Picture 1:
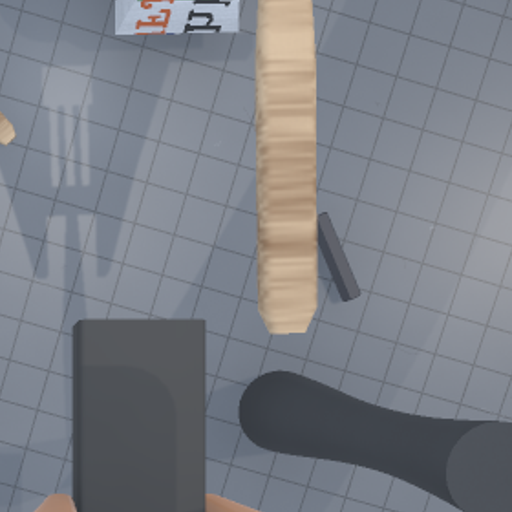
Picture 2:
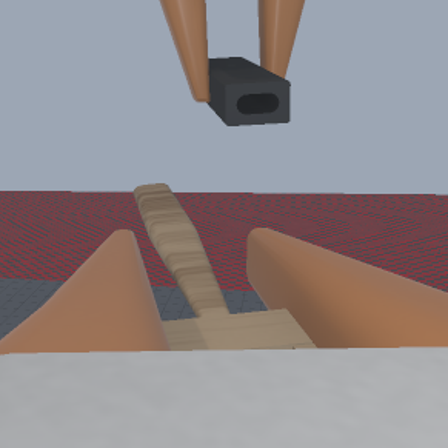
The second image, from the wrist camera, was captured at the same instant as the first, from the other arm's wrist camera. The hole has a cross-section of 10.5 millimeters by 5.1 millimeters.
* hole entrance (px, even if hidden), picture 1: (135, 323)
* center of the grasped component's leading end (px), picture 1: (287, 333)
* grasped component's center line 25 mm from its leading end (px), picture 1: (286, 172)
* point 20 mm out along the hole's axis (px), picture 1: (135, 173)
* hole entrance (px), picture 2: (257, 103)
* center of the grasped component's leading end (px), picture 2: (150, 188)
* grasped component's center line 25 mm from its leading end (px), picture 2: (162, 212)
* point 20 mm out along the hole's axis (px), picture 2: (278, 119)
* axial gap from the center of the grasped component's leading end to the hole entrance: 1 mm
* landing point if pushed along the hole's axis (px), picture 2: (149, 187)
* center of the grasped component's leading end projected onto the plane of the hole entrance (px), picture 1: (287, 336)
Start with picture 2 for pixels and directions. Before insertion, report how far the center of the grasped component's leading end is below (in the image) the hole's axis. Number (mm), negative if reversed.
22
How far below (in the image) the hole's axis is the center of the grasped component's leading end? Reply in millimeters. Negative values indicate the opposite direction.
22
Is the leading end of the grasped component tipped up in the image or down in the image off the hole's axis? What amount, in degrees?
5° down
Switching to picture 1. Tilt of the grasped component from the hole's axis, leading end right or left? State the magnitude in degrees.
1° right
